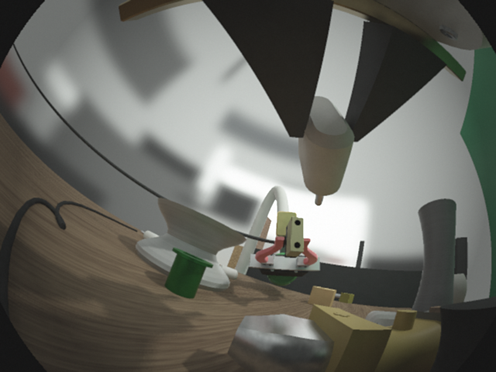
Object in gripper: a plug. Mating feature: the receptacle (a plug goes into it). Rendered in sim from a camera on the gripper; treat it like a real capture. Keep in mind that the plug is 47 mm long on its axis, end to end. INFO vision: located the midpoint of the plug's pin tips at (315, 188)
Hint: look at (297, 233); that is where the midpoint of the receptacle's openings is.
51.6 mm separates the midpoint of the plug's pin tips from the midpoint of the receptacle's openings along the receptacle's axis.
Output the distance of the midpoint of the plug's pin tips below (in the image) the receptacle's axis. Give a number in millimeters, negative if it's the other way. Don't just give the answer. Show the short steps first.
Leading end at (315, 188), receptacle at (297, 233)
Gap along the axis ≈ 51.6 mm
Pushed straight in, it lands at (293, 225)
Its miss has a component of 8.8 px up in the image
Scale that way ≈ 1.18 px/mm
Offset = 8.8 / 1.18 = 7.5 mm
Answer: -7.5
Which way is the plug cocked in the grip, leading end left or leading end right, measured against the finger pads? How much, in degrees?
12 degrees right
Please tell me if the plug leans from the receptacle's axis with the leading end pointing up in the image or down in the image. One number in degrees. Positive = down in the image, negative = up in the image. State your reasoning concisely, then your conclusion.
Leading end at (315, 188)
30 mm back along its center line: (320, 146)
If it were straight, that would be at (335, 147)
The difference has a component of 1.4 px up in the image
At about 1.74 px/mm, that's 1.4 / 1.74 = 0.8 mm
Its tail end leans asin(0.8 / 30) = 2° that way, so its leading end points down in the image
Answer: 2
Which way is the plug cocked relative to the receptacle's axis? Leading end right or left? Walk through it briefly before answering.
Leading end at (315, 188)
30 mm back along its center line: (320, 146)
If it were straight, that would be at (335, 147)
The difference has a component of 13.9 px left
At about 2.08 px/mm, that's 13.9 / 2.08 = 6.7 mm
Its tail end leans asin(6.7 / 30) = 13° that way, so its leading end points right
Answer: right
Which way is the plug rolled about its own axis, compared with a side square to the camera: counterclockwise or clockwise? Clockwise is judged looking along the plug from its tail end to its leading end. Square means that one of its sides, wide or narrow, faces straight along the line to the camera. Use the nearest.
counterclockwise
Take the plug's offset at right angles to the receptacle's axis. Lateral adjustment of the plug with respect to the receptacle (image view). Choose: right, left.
Right
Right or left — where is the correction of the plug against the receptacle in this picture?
Right
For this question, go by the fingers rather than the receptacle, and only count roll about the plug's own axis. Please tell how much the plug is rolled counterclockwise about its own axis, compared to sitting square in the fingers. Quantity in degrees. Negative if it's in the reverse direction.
-2
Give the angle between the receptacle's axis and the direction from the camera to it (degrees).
25
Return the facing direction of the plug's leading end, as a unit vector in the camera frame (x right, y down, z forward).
[0.20, 0.59, 0.78]
